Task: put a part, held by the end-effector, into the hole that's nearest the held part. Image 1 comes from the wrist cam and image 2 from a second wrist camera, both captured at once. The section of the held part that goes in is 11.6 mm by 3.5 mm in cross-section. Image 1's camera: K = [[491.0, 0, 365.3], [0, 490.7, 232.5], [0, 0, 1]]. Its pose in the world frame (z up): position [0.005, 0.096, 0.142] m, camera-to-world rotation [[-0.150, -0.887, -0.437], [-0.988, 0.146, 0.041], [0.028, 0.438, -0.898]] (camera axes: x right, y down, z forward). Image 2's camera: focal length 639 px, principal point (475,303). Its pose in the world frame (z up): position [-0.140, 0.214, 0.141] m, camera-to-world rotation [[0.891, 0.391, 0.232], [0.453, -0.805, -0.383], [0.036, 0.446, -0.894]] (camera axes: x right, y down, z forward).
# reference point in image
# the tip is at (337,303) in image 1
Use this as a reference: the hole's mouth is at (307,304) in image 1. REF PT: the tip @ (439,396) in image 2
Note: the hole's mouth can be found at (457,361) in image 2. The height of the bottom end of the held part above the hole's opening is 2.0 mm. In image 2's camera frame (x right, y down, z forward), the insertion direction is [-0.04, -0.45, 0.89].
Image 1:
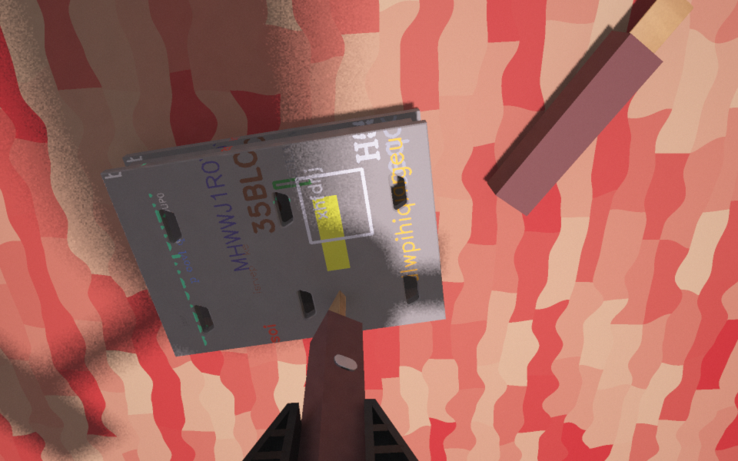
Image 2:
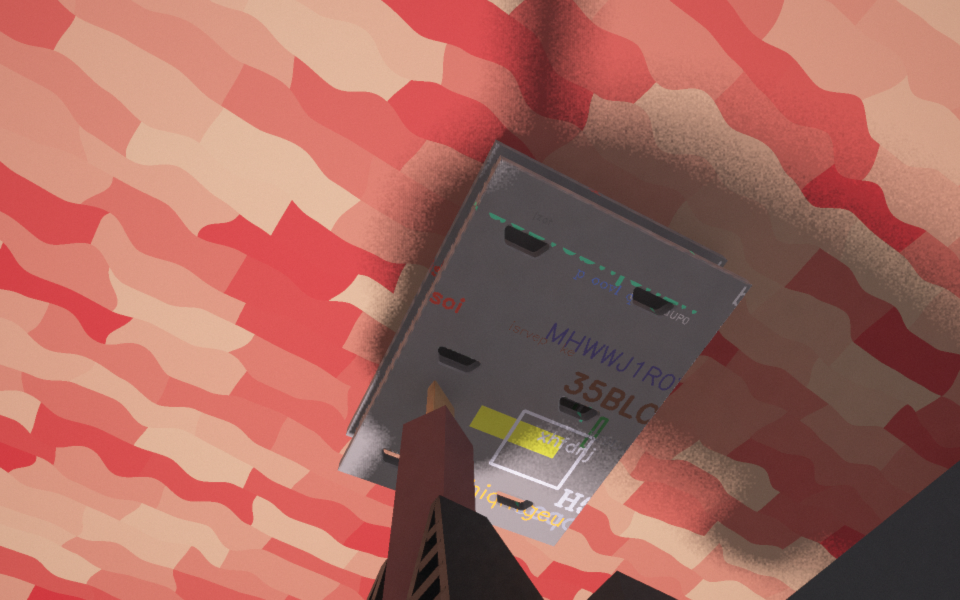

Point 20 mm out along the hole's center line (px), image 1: (302,338)

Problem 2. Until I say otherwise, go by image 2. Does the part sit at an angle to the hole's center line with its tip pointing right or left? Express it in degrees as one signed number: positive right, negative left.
0

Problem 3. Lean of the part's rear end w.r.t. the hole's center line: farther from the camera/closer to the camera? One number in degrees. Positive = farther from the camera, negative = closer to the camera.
0
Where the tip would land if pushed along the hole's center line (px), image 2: (440,392)

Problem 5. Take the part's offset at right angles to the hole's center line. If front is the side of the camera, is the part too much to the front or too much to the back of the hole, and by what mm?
Too much to the back, 10.4 mm.

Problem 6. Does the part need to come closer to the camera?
Yes.
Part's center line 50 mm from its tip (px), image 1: (333,405)
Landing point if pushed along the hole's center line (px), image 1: (337,300)
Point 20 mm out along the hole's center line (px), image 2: (458,403)

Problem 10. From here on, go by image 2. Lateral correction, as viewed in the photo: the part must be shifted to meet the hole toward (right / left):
Right

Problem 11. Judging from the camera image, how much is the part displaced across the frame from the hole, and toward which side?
4.9 mm toward the left
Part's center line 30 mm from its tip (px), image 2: (437,467)

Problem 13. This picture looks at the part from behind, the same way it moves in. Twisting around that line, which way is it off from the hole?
Clockwise.
